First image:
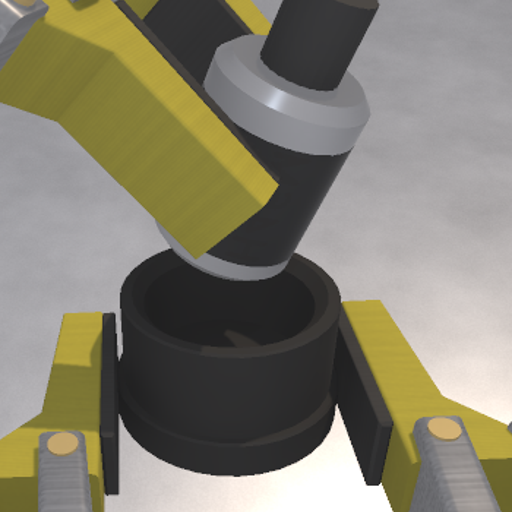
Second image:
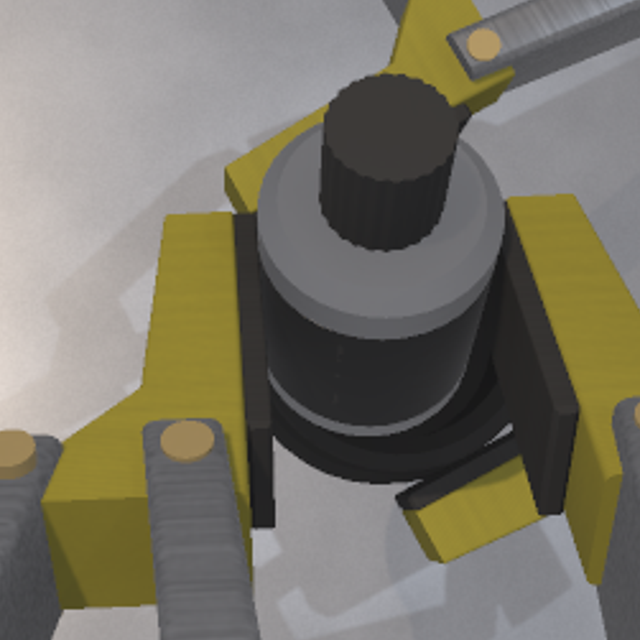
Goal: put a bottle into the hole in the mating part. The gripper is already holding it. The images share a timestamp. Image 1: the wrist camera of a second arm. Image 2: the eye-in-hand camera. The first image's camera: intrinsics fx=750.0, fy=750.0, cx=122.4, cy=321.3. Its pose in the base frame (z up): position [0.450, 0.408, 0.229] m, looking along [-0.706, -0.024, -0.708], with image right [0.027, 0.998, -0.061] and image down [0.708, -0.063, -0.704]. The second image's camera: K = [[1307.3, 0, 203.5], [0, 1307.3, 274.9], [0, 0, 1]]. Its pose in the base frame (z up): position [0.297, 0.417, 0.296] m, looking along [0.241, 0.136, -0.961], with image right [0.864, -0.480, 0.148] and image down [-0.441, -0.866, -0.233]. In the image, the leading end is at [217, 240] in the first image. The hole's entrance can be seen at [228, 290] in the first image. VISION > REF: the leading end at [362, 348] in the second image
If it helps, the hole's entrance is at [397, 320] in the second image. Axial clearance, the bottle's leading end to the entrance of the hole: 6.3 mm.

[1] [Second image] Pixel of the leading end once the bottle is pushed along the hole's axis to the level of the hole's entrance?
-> [357, 353]

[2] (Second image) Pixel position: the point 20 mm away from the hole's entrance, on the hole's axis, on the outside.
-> [418, 297]

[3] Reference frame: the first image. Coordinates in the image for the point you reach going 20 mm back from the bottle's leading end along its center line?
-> [264, 142]

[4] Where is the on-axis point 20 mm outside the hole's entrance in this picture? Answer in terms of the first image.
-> [232, 182]

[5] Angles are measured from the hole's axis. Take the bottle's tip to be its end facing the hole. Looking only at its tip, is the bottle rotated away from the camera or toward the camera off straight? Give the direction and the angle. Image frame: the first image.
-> Away from the camera, 7°

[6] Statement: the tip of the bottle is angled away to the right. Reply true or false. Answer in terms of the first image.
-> false

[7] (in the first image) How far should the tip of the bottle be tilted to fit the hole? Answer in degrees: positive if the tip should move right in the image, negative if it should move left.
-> +20°

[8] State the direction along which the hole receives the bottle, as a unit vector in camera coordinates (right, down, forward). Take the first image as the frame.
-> [0.05, 0.83, 0.56]

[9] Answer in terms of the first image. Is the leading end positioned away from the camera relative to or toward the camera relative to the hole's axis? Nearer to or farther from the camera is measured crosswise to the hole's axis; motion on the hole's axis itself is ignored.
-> Away

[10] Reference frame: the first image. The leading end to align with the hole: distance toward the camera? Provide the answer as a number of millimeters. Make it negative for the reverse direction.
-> 6

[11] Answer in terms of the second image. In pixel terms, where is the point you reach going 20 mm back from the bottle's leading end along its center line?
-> [373, 263]

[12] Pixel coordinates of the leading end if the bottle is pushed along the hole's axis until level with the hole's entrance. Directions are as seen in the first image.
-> [217, 271]
